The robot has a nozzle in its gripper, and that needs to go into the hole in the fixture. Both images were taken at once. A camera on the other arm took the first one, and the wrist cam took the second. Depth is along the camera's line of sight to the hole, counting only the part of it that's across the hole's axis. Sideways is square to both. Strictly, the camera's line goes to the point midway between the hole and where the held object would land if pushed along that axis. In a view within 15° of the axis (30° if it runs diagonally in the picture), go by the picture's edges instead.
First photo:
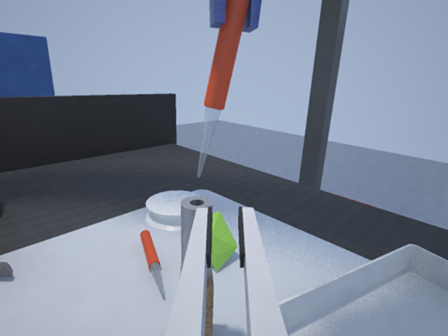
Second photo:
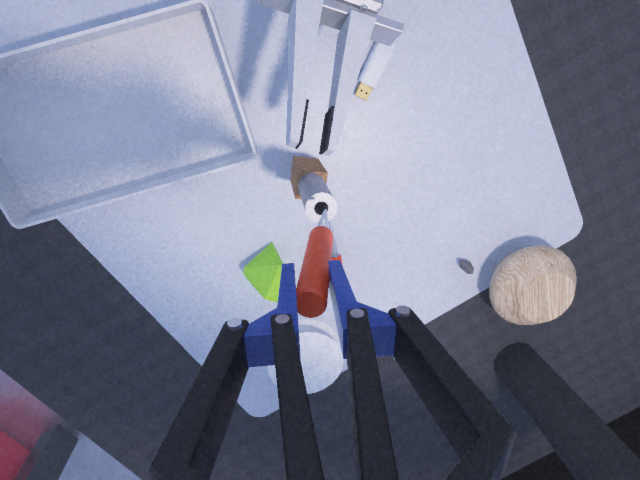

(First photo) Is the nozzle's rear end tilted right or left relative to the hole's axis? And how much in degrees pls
Right, 11.2°
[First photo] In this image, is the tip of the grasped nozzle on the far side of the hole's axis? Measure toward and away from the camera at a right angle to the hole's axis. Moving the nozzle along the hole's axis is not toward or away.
No
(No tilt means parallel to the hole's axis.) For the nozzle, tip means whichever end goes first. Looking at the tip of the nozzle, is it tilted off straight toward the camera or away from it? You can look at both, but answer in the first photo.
Toward
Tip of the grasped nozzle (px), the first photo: [198, 176]
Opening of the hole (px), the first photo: [197, 202]
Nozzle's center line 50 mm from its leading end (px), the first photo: [215, 97]
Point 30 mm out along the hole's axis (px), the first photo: [197, 159]
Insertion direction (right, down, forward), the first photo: [-0.04, 0.95, 0.31]
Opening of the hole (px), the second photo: [321, 208]
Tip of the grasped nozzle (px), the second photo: [325, 210]
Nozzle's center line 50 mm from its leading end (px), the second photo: [320, 241]
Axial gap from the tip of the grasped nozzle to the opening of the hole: 20.2 mm
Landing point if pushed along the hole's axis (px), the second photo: [321, 201]
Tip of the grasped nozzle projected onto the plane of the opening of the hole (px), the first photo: [198, 205]
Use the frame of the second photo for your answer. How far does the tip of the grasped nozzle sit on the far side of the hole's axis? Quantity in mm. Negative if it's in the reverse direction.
-4.6
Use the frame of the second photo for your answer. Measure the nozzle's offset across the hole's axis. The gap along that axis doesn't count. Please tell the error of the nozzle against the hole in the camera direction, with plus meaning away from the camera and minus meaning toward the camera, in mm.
-4.6 mm
